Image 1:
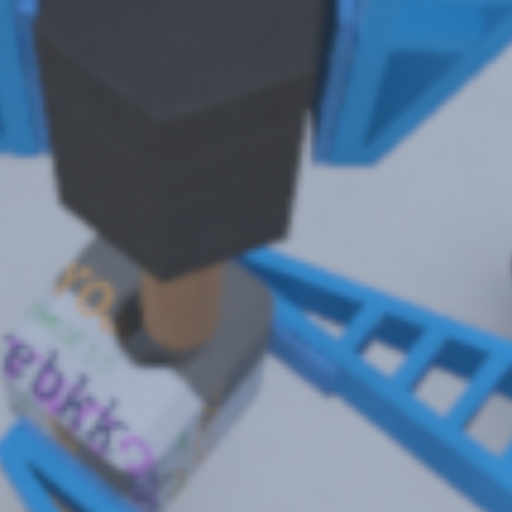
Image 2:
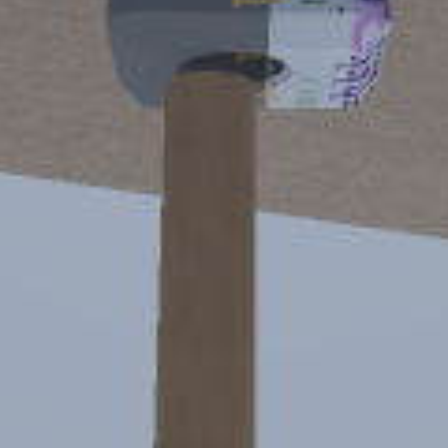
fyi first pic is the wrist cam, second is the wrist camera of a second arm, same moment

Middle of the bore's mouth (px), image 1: [158, 324]
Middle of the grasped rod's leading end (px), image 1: [181, 312]
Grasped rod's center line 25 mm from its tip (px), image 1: [182, 227]
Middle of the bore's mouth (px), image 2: [234, 73]
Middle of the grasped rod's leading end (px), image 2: [210, 86]
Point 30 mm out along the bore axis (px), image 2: [231, 405]
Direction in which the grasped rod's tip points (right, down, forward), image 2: [0.00, -0.89, 0.47]
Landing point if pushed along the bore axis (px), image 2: [210, 67]
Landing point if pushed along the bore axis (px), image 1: [181, 317]

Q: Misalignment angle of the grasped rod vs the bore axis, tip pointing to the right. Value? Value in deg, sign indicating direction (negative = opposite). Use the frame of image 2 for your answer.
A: 0

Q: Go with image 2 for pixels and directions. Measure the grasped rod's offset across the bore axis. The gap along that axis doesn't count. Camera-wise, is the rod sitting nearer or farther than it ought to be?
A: nearer

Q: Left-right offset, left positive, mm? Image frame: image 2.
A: 2 mm

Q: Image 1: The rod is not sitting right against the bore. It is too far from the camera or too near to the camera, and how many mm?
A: Too far from the camera, by 1 mm.

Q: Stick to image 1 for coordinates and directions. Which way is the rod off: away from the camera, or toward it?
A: away
